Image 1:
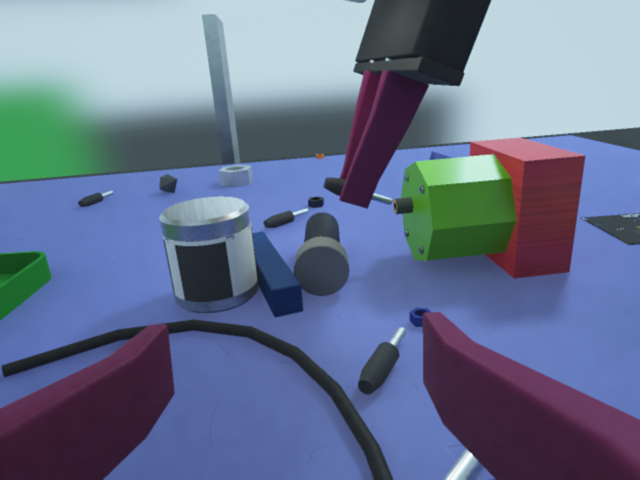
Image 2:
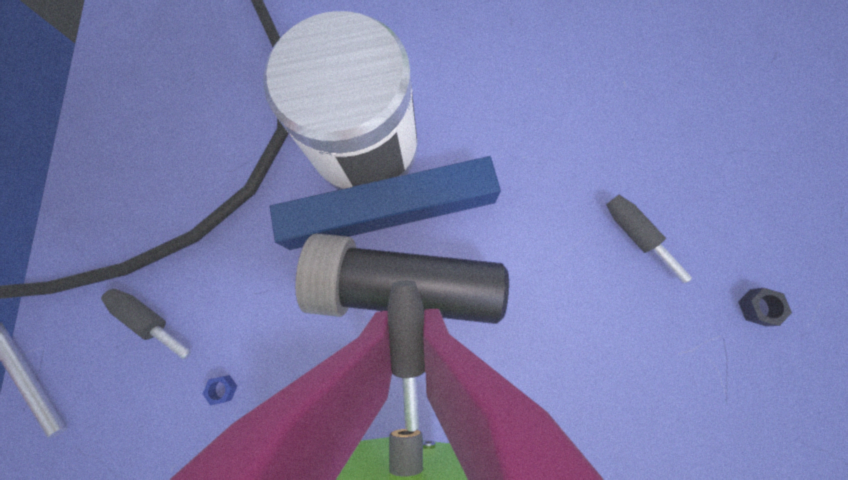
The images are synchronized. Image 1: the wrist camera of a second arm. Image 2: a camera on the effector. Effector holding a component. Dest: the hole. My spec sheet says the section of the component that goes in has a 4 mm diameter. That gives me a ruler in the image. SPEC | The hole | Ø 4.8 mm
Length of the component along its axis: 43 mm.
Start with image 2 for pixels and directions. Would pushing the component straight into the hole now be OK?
Not yet. Tilt the component's back end 3 degrees to the right and 22 degrees further from the camera, pivoting on its leading end. Shift the component 0.18 cm to the left and 0.25 cm further from the camera. Then push it straight in.
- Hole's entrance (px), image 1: (395, 206)
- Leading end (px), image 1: (391, 202)
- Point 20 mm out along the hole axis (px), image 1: (362, 209)
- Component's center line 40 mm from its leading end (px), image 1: (329, 183)
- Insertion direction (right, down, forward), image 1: [0.99, -0.10, 0.09]
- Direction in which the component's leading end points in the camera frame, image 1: [0.94, 0.25, 0.23]
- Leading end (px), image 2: (412, 428)
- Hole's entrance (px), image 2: (405, 432)
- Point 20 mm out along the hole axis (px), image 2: (405, 360)
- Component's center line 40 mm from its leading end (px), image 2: (404, 292)
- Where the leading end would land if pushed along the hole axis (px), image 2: (412, 434)
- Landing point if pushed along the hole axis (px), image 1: (394, 201)
